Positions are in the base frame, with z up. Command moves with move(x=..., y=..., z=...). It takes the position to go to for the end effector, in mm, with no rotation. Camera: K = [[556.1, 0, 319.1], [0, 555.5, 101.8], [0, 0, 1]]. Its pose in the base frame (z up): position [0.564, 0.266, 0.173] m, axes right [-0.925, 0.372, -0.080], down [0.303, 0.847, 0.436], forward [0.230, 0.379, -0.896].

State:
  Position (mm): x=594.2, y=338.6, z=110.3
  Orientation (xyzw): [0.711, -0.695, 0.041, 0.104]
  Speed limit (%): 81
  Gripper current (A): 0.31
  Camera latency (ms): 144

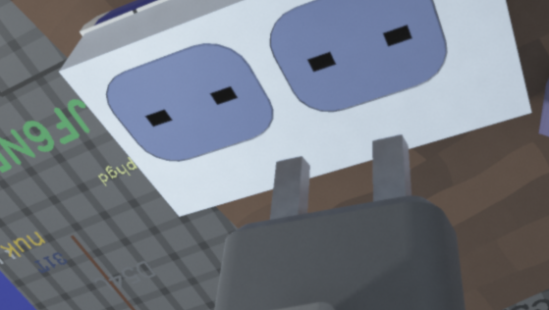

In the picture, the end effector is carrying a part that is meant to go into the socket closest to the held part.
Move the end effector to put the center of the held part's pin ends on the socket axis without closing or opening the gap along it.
move(x=588.8, y=342.0, z=109.6)
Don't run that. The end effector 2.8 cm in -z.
move(x=594.2, y=338.6, z=82.3)
